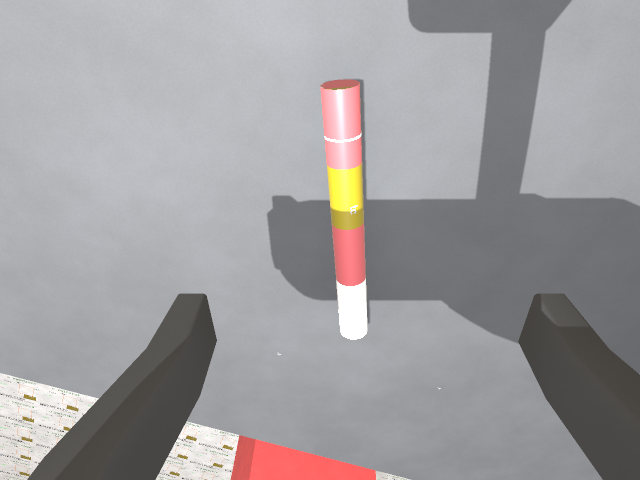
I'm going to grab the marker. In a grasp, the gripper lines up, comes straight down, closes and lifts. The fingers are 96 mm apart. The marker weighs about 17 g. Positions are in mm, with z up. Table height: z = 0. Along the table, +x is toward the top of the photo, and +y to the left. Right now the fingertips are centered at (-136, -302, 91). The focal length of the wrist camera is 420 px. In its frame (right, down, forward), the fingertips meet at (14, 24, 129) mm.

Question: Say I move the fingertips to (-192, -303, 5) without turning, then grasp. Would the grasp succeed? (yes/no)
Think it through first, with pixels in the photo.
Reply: Open fingertips: (264, 280) and (439, 280)
Their height above the table: 5 mm
Way in: clear.
The fingers overlap it by 11 mm from their tips.
Width at the pads: 16 mm
Once gripped, the pads press on it head-on.
Weight: about 17 g
Center of mass: (348, 230), 33 mm horizontally from the middle of where it's gripped
The pads can hold that.
Answer: yes
